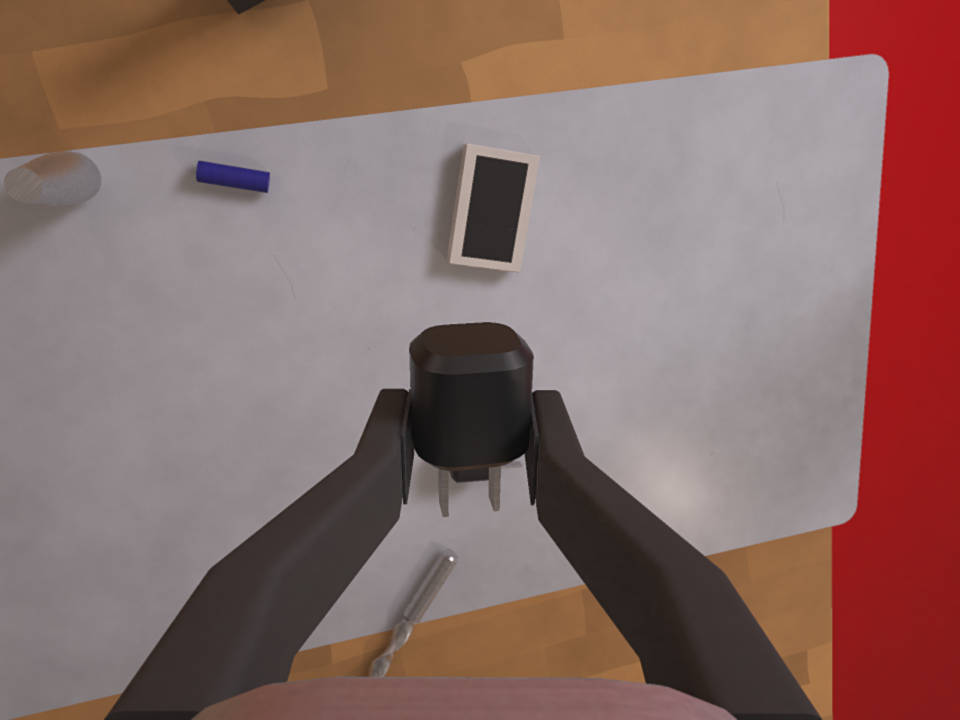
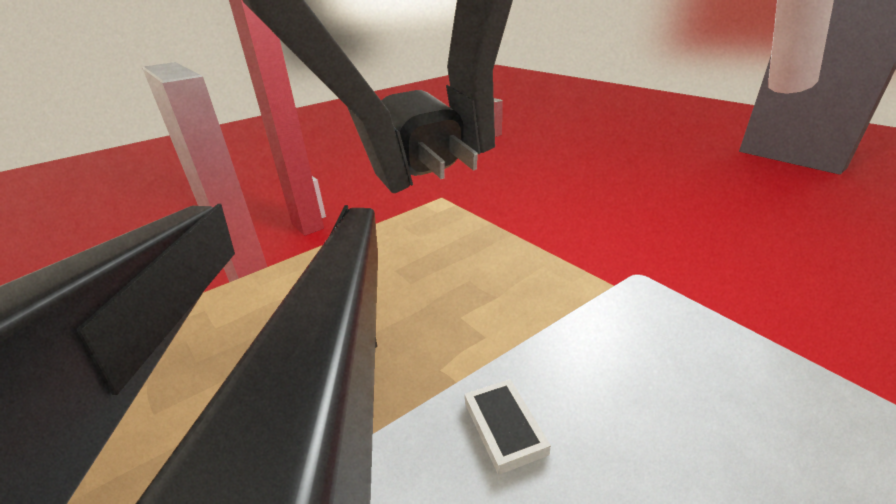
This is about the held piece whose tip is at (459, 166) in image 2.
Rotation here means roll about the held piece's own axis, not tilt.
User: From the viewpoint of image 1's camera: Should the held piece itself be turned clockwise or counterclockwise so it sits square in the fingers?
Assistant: Clockwise

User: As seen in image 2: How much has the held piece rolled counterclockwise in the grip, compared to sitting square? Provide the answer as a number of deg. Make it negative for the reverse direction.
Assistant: -11
